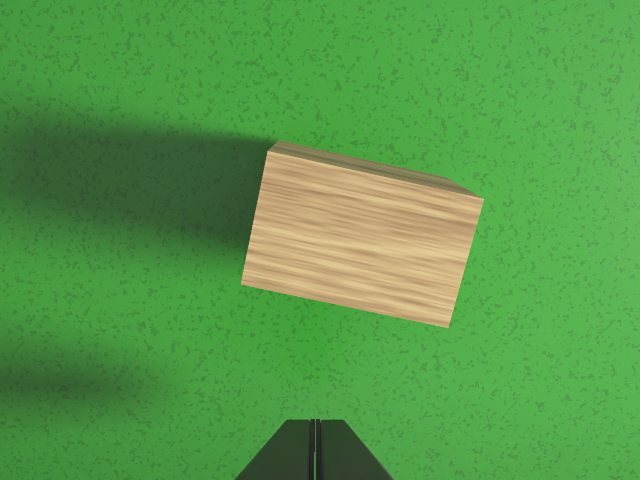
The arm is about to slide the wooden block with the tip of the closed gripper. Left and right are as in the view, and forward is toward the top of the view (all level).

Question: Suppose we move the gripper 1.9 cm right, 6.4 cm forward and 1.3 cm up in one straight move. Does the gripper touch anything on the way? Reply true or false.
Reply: true
